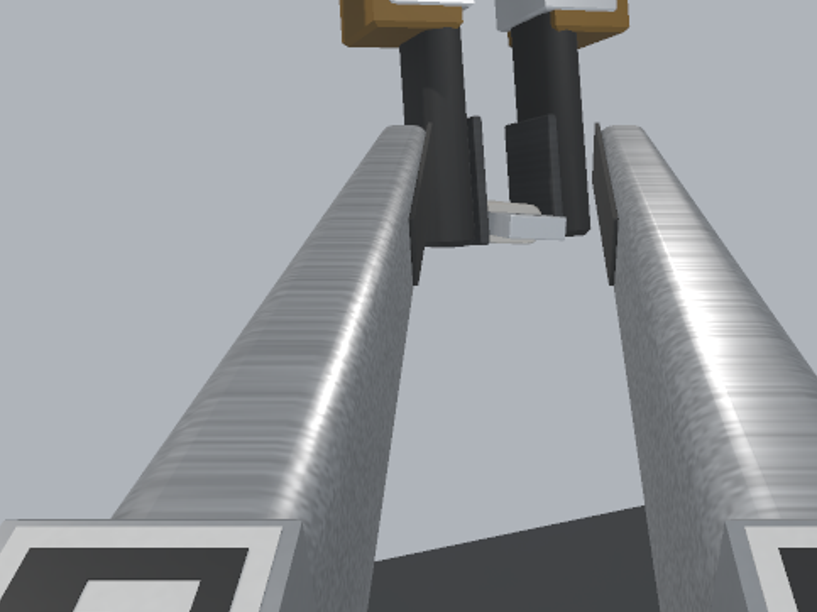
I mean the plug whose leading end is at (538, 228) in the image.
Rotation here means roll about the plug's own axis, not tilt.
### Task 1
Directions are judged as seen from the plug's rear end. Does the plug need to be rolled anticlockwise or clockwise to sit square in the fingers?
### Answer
clockwise

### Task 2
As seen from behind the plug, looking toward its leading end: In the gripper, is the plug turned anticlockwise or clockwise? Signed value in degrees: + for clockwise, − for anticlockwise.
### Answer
-6
